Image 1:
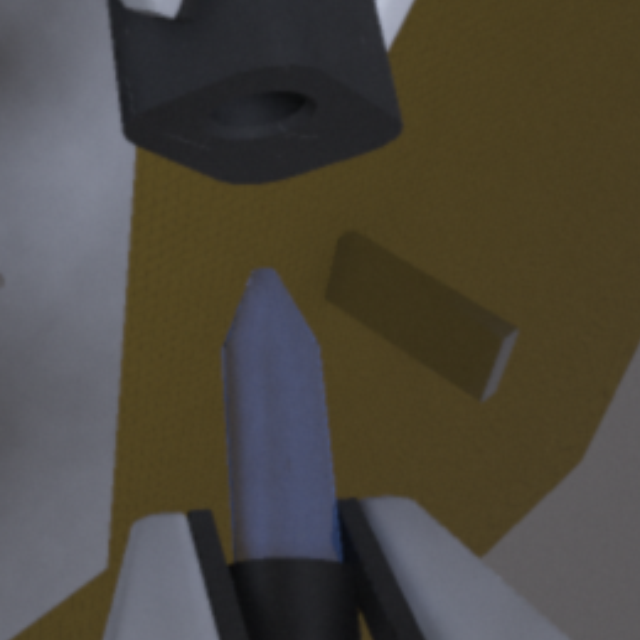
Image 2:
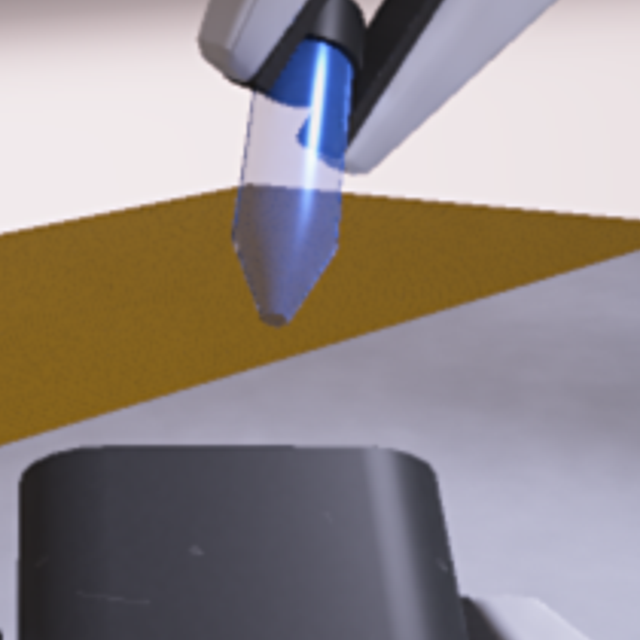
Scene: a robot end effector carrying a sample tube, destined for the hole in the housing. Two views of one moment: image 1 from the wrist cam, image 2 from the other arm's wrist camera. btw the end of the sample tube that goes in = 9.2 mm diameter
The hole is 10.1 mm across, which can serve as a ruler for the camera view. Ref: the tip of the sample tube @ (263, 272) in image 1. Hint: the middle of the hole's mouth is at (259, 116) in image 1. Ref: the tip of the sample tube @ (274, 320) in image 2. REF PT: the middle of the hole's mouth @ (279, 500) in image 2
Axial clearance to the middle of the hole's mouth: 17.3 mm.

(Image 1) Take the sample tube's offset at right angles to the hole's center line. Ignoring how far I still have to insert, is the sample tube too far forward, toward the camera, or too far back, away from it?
It's too far forward.
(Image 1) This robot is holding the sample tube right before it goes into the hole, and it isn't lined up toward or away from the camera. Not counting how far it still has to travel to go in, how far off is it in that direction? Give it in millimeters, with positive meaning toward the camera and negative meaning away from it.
+1 mm
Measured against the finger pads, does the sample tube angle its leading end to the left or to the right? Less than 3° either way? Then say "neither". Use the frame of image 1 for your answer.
Right
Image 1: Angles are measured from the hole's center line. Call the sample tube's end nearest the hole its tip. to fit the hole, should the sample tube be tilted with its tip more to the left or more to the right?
left
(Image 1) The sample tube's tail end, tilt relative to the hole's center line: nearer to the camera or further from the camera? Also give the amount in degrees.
Nearer, 11°
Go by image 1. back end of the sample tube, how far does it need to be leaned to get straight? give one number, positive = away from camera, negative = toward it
+11°
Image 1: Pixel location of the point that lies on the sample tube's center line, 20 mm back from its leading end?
(280, 470)
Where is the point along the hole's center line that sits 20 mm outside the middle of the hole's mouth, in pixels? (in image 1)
(289, 297)
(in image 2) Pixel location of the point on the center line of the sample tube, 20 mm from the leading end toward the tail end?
(295, 140)
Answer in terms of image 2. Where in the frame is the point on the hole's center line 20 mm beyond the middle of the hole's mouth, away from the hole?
(255, 284)
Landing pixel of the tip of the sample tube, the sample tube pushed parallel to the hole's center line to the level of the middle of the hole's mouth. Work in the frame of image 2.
(298, 509)
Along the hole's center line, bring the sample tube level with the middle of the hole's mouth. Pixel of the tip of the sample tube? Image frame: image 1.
(238, 117)
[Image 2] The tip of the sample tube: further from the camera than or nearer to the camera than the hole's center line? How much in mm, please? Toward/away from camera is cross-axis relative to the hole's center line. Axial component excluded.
Further, 2 mm
